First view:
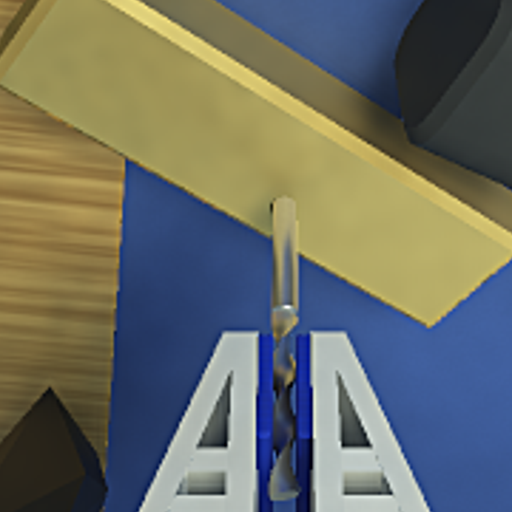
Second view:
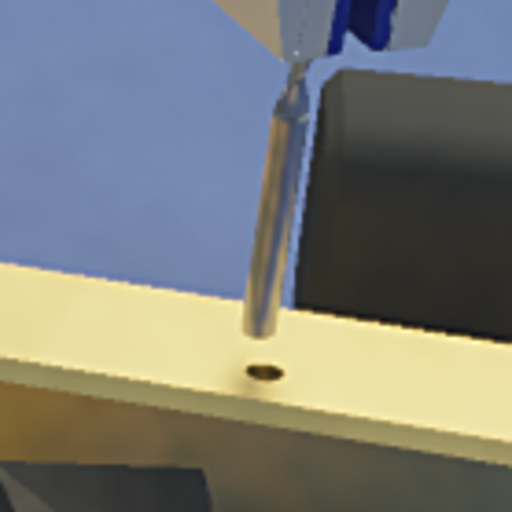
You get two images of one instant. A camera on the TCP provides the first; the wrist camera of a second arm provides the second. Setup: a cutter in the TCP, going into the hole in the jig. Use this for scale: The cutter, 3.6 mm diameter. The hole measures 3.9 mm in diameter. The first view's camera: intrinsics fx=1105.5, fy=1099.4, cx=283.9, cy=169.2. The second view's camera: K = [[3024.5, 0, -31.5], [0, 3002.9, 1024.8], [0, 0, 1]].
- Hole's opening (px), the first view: [282, 207]
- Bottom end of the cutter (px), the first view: [284, 204]
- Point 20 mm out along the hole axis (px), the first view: [282, 297]
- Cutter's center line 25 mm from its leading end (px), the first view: [284, 325]
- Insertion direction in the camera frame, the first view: [0.00, -0.61, 0.80]
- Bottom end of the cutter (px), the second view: [257, 333]
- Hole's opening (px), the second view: [265, 372]
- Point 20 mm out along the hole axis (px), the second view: [291, 182]
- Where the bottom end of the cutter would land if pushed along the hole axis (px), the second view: [254, 359]
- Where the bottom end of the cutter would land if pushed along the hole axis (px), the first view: [284, 192]
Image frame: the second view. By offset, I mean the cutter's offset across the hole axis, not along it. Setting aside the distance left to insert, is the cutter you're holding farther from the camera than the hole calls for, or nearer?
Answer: Farther
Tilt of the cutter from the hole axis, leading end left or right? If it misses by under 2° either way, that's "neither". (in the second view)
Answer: neither
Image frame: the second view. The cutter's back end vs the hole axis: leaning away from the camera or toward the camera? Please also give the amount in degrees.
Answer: 1.1° toward
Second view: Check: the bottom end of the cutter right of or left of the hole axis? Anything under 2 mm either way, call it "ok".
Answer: ok
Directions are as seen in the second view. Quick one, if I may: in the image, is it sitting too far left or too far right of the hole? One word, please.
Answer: left
